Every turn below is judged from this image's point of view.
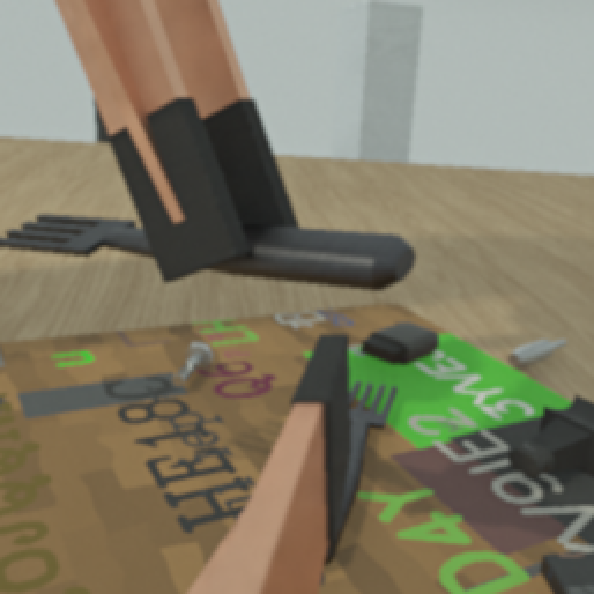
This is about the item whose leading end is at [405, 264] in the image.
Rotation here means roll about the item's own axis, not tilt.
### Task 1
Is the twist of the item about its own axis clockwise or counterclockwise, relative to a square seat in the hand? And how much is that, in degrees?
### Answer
counterclockwise, 16°
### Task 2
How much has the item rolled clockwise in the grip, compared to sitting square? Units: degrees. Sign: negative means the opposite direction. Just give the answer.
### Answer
-16
